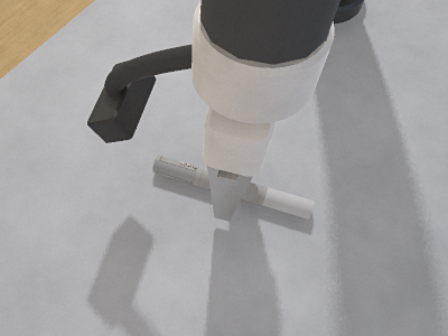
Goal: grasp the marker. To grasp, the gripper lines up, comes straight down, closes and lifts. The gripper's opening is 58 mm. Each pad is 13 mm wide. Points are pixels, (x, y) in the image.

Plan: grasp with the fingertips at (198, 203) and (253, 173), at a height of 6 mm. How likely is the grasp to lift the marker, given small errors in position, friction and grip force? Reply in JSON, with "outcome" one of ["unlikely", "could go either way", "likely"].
{"outcome": "could go either way"}
